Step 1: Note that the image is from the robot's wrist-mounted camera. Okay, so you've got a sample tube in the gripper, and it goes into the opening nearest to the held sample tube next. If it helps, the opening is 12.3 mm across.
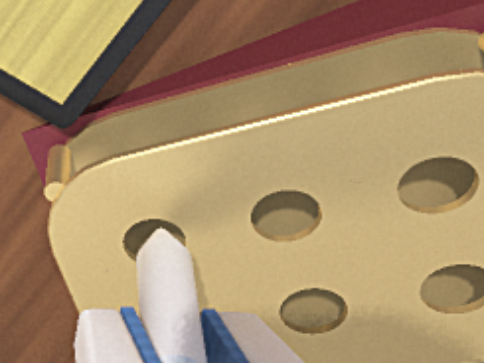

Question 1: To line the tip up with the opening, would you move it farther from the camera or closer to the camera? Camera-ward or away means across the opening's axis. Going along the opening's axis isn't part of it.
farther
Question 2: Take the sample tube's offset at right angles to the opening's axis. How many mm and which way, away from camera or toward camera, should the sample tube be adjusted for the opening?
4 mm away from the camera.
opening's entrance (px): (154, 243)
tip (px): (161, 233)
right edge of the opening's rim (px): (186, 241)
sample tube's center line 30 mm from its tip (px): (171, 333)
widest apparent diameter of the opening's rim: 63 px
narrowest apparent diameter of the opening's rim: 47 px
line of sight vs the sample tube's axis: 36 deg
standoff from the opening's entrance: 2 mm
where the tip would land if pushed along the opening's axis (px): (160, 228)
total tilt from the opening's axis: 0 deg
